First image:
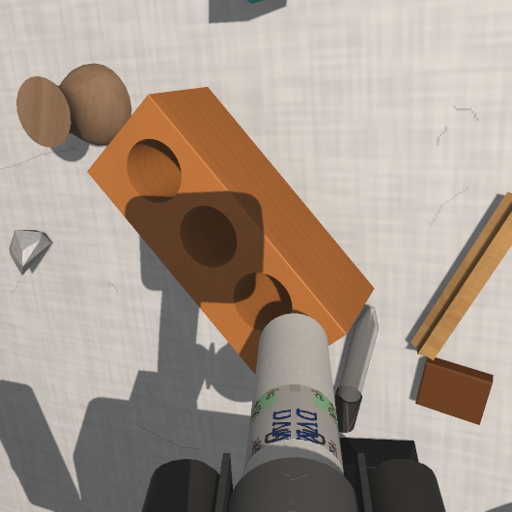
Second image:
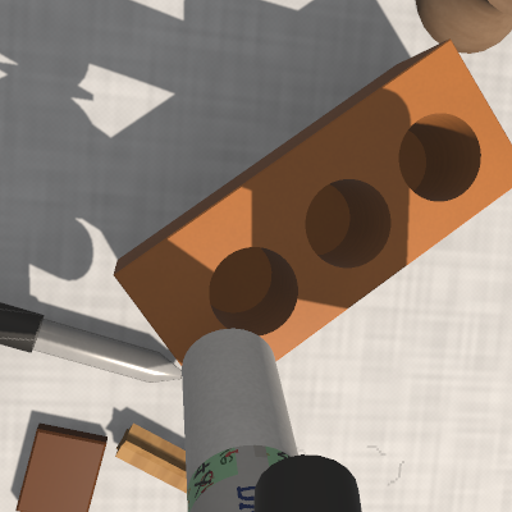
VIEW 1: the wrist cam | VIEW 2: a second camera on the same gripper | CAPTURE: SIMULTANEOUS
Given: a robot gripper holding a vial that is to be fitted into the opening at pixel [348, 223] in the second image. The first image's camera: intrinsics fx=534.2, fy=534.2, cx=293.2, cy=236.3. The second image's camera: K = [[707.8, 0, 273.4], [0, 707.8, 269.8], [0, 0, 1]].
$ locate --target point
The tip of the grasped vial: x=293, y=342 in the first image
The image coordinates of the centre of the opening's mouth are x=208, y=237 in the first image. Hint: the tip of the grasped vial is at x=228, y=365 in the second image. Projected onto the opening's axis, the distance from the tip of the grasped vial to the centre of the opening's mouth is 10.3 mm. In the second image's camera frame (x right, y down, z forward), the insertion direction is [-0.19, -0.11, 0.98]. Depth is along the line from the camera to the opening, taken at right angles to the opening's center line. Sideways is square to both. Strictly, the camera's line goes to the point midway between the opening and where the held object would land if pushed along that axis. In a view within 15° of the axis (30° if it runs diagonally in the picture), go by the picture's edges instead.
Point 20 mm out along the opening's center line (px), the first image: x=170, y=260
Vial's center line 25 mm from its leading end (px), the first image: x=293, y=395
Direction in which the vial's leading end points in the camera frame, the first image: [0.00, -0.32, 0.95]
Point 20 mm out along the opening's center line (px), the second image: x=378, y=228
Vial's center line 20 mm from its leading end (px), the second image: x=237, y=430
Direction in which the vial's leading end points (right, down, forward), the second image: [-0.14, -0.47, 0.87]
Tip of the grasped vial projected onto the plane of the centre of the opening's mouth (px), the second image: x=222, y=353
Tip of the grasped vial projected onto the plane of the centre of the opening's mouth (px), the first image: x=306, y=325
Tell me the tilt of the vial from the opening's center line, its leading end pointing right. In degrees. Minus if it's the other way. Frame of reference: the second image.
2
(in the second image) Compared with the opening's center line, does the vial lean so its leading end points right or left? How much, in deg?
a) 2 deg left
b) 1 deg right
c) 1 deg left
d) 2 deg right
d
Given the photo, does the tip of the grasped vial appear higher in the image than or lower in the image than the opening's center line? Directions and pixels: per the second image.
Lower
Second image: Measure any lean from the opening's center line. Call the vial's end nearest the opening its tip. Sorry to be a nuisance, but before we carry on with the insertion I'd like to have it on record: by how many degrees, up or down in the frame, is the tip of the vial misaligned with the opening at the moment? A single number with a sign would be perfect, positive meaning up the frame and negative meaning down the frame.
+22°
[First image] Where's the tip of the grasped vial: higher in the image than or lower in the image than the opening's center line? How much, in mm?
39.6 mm lower
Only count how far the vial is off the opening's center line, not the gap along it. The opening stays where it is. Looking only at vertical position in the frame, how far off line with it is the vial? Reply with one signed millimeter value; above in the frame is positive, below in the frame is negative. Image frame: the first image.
-39.6 mm
